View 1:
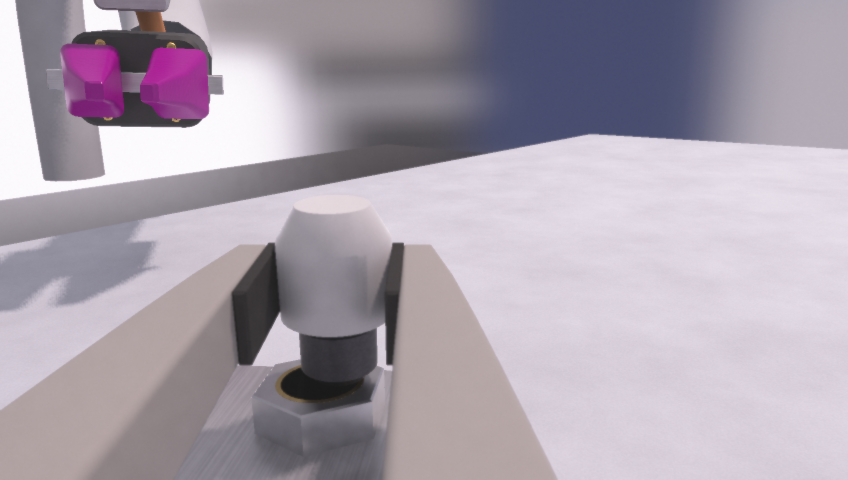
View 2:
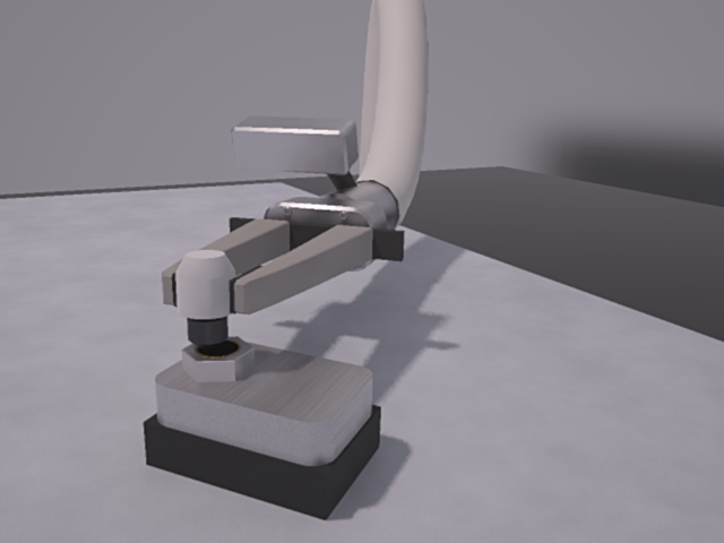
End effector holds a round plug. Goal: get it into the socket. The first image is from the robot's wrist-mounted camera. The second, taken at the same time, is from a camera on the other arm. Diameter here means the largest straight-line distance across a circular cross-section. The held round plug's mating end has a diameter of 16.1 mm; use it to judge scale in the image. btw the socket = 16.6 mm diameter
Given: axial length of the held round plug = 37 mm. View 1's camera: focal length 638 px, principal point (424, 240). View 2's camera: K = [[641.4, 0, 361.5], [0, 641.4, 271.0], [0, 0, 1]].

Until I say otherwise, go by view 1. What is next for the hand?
Swing the round plug's top 3 deg farther from the camera, pivoting on its tip. Shift the round plug 4.3 mm left. Then slide it straight in.
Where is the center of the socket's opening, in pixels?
(320, 380)
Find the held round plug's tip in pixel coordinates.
(340, 372)
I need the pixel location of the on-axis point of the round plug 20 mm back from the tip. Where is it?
(336, 284)
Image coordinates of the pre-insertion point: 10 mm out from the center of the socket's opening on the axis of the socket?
(317, 337)
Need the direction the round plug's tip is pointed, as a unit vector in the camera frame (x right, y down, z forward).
[0.00, 0.95, 0.31]
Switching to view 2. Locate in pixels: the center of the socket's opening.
(218, 348)
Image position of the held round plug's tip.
(208, 343)
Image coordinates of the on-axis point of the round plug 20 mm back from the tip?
(206, 295)
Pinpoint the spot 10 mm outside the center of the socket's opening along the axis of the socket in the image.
(217, 325)
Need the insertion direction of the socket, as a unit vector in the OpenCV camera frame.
[-0.03, 0.96, 0.29]
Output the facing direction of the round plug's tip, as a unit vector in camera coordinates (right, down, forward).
[-0.03, 0.97, 0.24]
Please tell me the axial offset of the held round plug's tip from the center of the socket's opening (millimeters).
1.7
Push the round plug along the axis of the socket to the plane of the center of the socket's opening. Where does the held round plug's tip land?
(208, 346)
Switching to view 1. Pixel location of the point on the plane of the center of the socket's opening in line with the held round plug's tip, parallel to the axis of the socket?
(340, 379)
